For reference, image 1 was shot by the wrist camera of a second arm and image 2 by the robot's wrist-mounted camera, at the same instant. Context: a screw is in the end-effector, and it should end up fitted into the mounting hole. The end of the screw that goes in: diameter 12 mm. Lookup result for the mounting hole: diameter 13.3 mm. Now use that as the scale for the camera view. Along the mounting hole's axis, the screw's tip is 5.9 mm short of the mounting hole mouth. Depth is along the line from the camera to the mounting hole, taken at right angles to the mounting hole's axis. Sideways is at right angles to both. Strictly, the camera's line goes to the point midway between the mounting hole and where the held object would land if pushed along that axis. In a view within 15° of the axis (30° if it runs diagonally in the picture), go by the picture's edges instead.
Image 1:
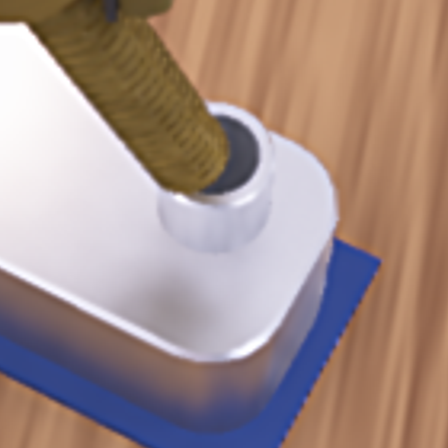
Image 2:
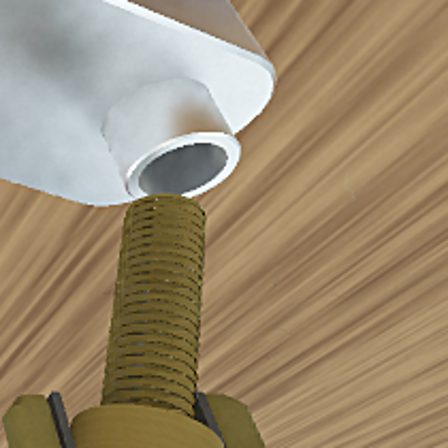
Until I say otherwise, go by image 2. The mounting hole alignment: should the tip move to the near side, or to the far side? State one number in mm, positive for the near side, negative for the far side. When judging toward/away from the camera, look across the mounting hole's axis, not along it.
2.0

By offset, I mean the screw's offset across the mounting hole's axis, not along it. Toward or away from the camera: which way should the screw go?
Toward the camera

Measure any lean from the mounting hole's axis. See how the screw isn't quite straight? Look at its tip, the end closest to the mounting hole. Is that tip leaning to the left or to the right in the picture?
Right

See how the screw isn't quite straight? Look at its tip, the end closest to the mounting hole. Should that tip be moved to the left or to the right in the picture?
Left
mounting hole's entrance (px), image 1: (213,153)
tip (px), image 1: (190,158)
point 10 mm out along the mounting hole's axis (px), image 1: (213,113)
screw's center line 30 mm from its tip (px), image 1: (88,25)
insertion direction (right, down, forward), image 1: [-0.04, 0.32, 0.95]
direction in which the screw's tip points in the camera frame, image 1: [0.34, 0.30, 0.89]
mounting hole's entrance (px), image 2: (182,171)
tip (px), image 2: (164,215)
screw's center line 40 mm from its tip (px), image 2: (145,420)
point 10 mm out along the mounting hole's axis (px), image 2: (204,216)
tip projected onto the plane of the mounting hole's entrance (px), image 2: (152,189)
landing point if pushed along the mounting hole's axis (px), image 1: (191,180)
